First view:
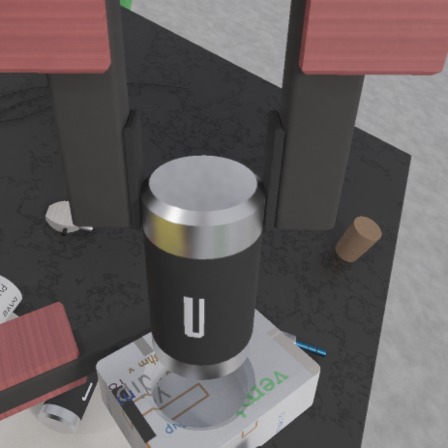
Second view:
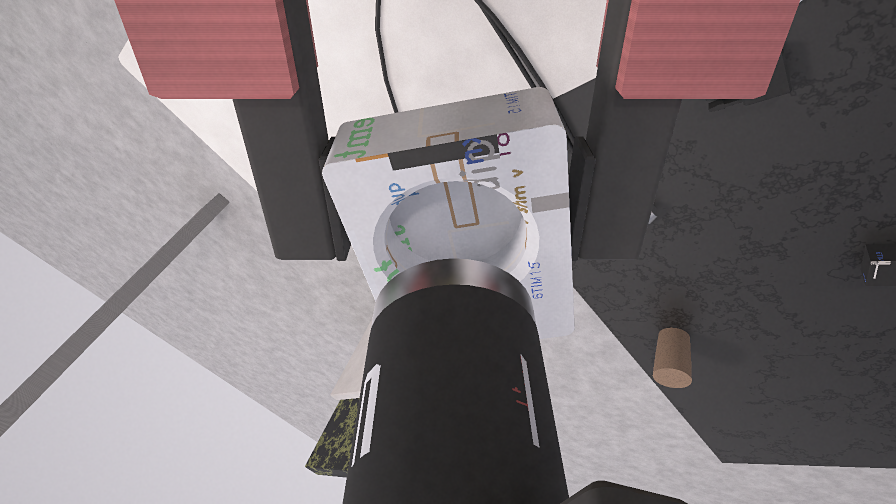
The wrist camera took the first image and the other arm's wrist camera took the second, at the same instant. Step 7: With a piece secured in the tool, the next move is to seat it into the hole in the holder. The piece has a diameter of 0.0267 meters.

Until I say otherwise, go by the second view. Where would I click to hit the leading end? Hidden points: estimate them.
(453, 309)

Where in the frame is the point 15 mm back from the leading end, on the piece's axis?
(454, 384)

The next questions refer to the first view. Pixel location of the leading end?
(201, 341)

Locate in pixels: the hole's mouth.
(199, 376)

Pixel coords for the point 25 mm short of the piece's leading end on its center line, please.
(202, 272)

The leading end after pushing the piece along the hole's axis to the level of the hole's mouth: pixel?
(201, 377)

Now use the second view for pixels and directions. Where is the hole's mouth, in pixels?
(456, 248)

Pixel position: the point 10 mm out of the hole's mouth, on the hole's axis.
(457, 284)

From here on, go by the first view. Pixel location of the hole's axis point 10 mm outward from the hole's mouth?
(199, 354)

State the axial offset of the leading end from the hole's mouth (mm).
15.7

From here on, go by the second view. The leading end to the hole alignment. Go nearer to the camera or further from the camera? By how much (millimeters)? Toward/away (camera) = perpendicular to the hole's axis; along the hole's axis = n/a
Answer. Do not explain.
0.4 mm nearer

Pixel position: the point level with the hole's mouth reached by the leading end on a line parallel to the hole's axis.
(452, 249)

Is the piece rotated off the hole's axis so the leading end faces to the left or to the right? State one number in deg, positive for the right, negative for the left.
0

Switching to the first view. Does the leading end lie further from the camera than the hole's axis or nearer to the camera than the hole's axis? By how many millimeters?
0.4 mm nearer
